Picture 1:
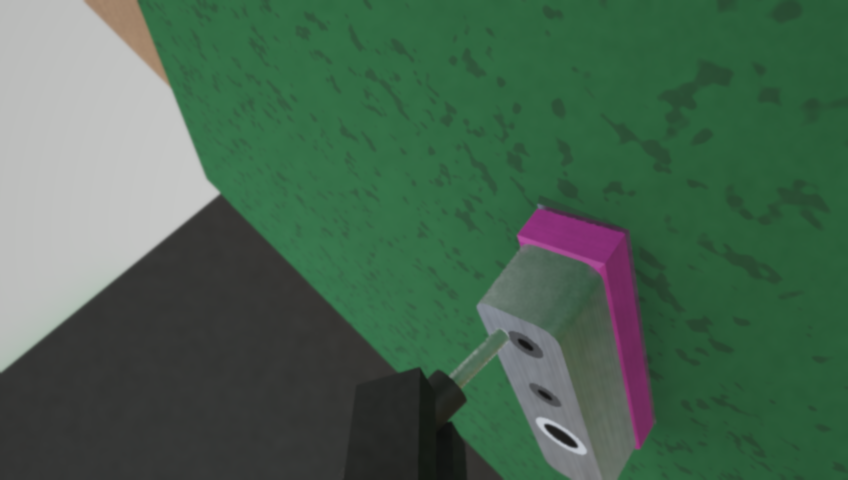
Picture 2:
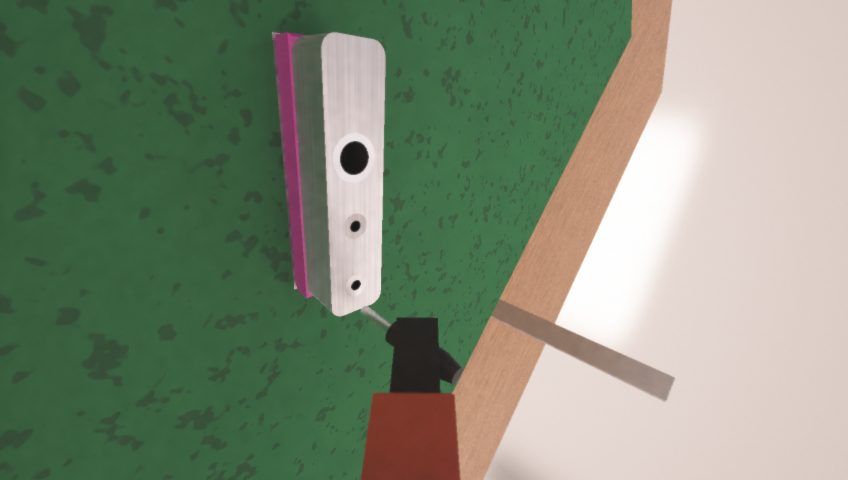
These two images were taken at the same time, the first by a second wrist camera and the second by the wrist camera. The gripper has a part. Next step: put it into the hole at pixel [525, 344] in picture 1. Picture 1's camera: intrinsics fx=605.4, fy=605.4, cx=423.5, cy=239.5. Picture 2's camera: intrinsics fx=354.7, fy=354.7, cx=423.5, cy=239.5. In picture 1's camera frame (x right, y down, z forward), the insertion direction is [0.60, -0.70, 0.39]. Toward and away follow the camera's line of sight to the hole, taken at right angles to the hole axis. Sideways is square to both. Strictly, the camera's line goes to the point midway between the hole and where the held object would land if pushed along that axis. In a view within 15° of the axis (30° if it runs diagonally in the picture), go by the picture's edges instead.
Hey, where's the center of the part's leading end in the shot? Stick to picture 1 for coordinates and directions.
(504, 333)

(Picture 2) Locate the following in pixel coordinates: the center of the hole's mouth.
(355, 285)

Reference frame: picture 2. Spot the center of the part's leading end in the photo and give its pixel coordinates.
(363, 309)

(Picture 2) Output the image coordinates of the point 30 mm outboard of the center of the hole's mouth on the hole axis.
(402, 319)

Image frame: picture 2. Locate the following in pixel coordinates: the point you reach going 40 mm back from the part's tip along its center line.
(438, 362)

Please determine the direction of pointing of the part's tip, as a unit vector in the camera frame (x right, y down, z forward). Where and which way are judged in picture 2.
[-0.76, -0.37, 0.54]

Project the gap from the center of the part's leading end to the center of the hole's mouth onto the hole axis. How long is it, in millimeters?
4 mm

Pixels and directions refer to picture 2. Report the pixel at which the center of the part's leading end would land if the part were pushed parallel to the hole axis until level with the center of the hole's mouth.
(357, 305)

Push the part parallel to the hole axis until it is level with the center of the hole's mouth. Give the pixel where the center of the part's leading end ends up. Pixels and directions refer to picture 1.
(513, 320)

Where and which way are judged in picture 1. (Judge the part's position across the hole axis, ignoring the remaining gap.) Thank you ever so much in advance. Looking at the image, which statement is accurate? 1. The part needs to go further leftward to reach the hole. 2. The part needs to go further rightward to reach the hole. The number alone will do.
2

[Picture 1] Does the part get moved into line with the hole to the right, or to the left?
right

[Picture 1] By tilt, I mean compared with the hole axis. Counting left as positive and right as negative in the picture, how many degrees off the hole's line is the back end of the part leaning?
9°

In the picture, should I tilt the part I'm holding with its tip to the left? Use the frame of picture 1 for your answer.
Yes

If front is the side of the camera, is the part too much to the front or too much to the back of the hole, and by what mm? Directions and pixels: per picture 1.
Too much to the front, 8 mm.

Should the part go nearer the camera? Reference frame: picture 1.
No

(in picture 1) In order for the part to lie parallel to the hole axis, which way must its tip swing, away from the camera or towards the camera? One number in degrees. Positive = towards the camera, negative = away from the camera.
+1

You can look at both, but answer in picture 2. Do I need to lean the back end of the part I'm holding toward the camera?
Yes.
